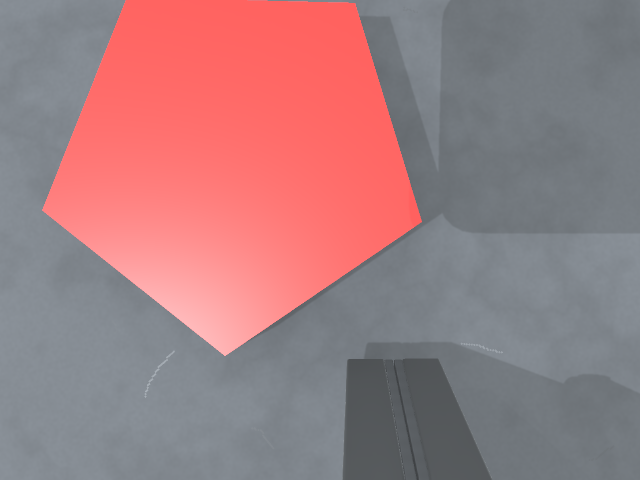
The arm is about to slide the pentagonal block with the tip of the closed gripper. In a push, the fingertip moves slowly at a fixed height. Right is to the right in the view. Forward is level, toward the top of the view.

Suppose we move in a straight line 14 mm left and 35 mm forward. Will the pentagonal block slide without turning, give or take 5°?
No
